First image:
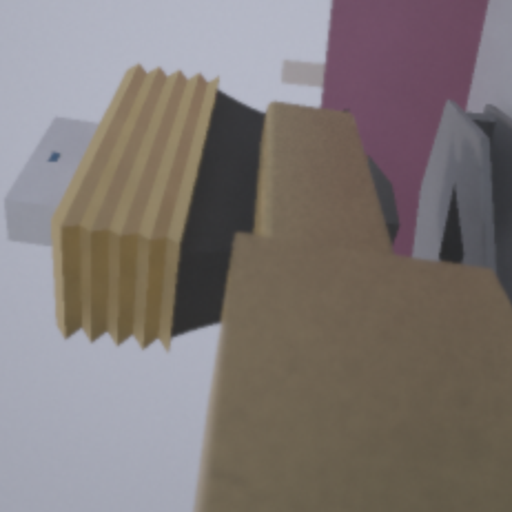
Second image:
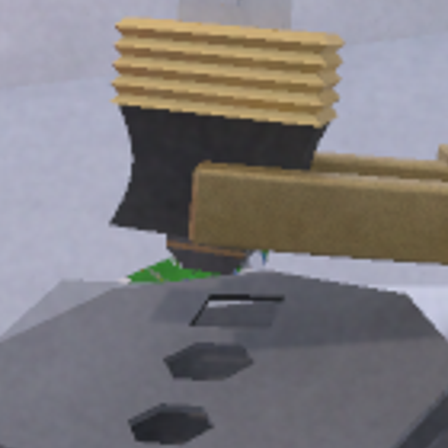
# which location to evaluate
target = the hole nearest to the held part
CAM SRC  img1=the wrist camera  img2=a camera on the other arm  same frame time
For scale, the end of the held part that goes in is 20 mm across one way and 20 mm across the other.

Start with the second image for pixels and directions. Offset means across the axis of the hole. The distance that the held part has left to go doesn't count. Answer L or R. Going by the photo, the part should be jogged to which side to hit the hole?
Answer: R
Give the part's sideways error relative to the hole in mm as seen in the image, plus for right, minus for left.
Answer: -5.5 mm
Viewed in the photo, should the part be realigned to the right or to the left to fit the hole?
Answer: Right
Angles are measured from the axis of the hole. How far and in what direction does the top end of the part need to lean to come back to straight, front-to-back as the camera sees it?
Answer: 5.4° toward the camera
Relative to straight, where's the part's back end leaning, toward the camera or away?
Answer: It's leaning away from the camera.
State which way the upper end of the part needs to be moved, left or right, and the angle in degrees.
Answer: Left, 9.6 degrees
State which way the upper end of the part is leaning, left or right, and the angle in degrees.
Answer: Right, 9.6 degrees
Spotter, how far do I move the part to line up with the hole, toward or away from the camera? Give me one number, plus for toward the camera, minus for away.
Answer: +1.7 mm
